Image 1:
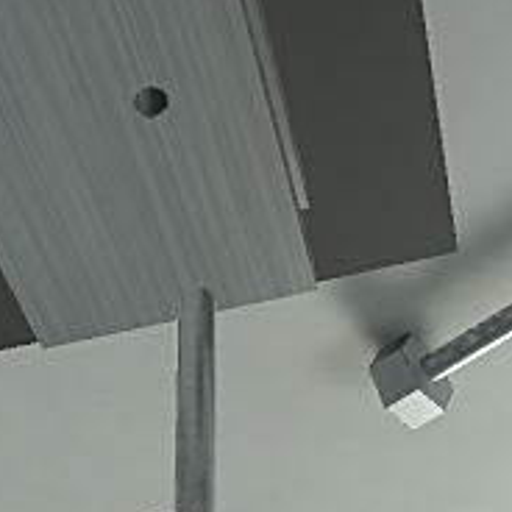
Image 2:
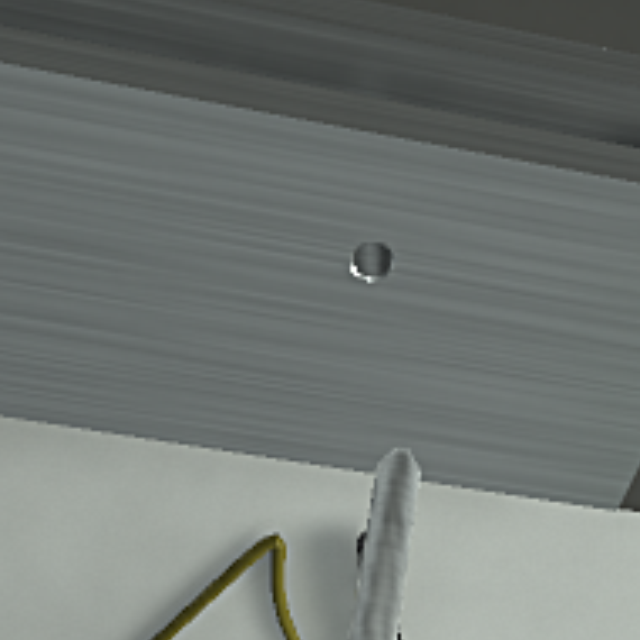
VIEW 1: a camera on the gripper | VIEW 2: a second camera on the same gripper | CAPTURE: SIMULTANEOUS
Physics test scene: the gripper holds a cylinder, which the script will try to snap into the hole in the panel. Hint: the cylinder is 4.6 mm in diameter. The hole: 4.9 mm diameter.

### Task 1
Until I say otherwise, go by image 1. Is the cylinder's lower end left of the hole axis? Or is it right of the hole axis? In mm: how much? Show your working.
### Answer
Leading end at (197, 290), hole at (150, 102)
Gap along the axis ≈ 40.3 mm
Pushed straight in, it lands at (192, 96)
Its miss has a component of 41.7 px right
Scale that way ≈ 6.83 px/mm
Offset = 41.7 / 6.83 = 6.1 mm
Final answer: 6.1 mm right
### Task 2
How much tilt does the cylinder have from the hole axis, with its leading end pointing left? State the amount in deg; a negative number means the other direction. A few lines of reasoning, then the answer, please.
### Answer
Leading end at (197, 290)
30 mm back along its center line: (195, 447)
If it were straight, that would be at (202, 471)
The difference has a component of 6.9 px left
At about 8.67 px/mm, that's 6.9 / 8.67 = 0.8 mm
Its tail end leans asin(0.8 / 30) = 2° that way, so its leading end points right
Final answer: -2
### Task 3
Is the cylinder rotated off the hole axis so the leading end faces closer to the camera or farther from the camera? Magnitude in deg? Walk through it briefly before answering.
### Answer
Leading end at (197, 290)
30 mm back along its center line: (195, 447)
If it were straight, that would be at (202, 471)
The difference has a component of 22.2 px closer to the camera
At about 5.54 px/mm, that's 22.2 / 5.54 = 4.0 mm
Its tail end leans asin(4.0 / 30) = 8° that way, so its leading end points farther from the camera
Final answer: 8° farther
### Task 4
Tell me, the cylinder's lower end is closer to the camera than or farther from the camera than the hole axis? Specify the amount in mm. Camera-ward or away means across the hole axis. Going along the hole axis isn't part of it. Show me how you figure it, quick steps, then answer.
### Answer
Image 1: leading end at (197, 290), hole at (150, 102)
Image 2: leading end at (400, 454), hole at (372, 261)
Let g be the gap along the axis, d the offset away from image 1's camera, and s the offset to the right in image 1
s ≈ 6.1 mm
In image 1 it looks 22.8 mm out along the axis: 0.59 g + 0.81 d - 0.02 s = 22.8
In image 2 it looks 2.3 mm across the axis (right is positive): 0.86 d + 0.51 s = 2.3
Solving: g = 40.1 mm, d = -0.9 mm
Final answer: 0.9 mm closer
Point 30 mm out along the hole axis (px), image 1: (150, 242)
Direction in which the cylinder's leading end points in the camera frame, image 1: [0.03, -0.74, 0.67]
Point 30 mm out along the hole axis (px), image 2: (378, 430)
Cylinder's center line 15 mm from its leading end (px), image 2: (385, 554)
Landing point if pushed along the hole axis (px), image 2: (390, 218)
